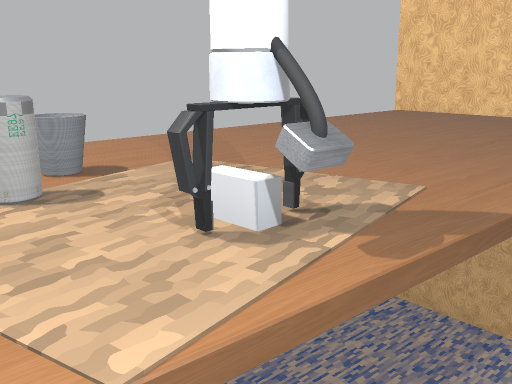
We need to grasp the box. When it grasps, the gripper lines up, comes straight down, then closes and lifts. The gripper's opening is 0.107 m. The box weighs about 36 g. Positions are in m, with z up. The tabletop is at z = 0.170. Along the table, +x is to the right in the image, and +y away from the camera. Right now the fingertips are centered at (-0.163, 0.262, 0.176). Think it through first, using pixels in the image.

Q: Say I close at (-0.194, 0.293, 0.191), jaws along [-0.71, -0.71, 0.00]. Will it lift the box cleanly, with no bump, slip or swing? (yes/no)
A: Open fingertips: (181, 204) and (257, 186)
Their height above the table: 0.021 m
Way in: clear.
The fingers overlap it by 0.028 m from their tips.
Width at the pads: 0.033 m
Once gripped, the pads press on it head-on.
Weight: about 36 g
Center of mass: (238, 196), 0.027 m horizontally from the middle of where it's gripped
The pads can hold that.
Answer: yes
